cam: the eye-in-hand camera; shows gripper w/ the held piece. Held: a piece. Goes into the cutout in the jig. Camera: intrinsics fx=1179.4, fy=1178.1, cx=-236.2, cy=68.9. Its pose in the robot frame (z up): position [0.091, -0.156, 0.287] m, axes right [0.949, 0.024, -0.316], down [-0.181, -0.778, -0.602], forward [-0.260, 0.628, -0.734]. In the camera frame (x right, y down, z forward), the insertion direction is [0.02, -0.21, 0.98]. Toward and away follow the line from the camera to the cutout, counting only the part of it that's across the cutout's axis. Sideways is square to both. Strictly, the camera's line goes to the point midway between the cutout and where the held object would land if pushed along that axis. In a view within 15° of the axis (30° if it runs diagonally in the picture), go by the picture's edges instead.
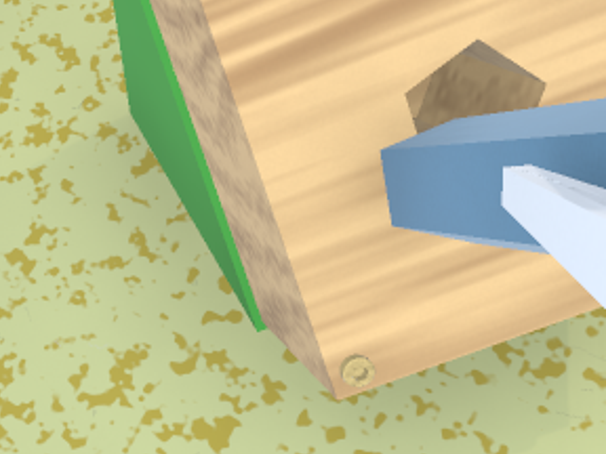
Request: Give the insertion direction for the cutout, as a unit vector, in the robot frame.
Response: [-0.20, 0.78, -0.60]
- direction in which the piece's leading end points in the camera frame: [0.22, 0.09, 0.97]
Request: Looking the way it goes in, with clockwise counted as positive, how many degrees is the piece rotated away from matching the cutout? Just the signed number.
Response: +15
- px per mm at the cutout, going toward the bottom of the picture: 5.2
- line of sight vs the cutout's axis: 33 degrees
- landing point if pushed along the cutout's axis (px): (423, 173)
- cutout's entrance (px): (474, 110)
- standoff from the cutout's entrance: 6.3 mm
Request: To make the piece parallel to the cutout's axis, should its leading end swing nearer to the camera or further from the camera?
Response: nearer
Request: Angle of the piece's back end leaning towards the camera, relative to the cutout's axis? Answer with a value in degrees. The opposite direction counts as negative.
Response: 18
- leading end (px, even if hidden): (441, 182)
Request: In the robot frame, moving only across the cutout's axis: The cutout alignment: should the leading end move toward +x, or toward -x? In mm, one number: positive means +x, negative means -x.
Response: 11.1
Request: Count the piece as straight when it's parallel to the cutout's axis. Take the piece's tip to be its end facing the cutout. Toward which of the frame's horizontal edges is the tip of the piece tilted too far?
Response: Toward the bottom edge
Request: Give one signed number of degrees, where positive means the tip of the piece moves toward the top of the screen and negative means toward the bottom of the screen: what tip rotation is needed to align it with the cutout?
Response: 10
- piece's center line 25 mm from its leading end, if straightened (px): (519, 225)
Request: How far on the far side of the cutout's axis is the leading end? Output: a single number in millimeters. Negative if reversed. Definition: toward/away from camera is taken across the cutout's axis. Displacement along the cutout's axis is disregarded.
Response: -2.1
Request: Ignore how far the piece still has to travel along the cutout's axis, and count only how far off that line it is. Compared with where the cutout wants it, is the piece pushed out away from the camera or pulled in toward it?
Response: Pulled in
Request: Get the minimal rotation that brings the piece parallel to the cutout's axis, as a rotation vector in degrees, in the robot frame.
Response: [19, 8, 4]
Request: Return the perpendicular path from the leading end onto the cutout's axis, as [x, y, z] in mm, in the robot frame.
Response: [11.1, 8.3, 7.1]
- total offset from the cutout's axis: 15.6 mm
